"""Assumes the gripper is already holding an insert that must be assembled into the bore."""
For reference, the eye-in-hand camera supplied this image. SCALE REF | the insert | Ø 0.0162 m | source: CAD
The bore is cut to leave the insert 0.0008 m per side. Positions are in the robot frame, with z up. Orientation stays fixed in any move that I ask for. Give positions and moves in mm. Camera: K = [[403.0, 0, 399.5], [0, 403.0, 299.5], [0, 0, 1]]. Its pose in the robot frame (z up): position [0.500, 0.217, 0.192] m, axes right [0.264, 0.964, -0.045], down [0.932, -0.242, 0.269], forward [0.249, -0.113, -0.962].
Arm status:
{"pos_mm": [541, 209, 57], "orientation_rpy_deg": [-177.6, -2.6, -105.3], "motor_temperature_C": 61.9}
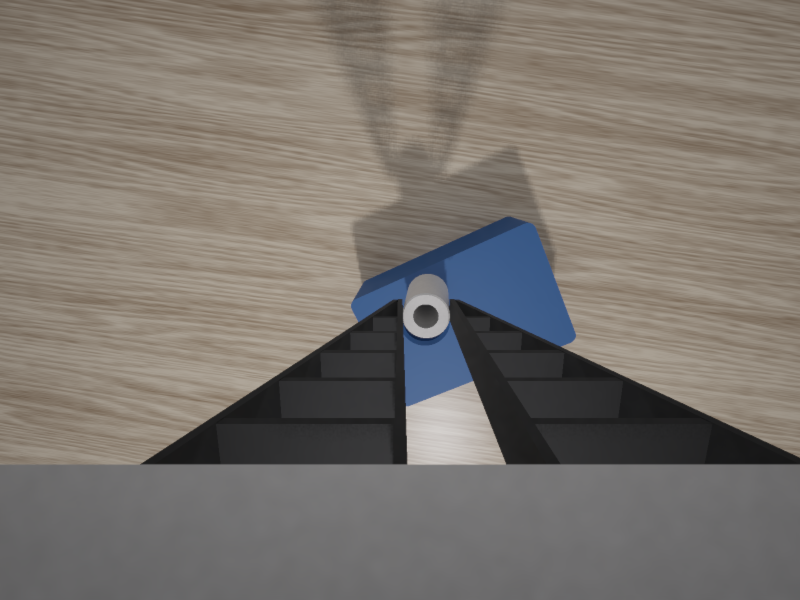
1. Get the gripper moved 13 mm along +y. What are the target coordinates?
[541, 222, 57]
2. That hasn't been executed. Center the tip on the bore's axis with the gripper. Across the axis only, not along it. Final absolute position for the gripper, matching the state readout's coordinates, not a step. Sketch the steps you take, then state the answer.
Now at [541, 209, 57]
Move by [12, -4, 0]
x: 541 + 12 = 553
y: 209 - 4 = 205
z: 57 + 0 = 57
Final answer: [553, 205, 57]
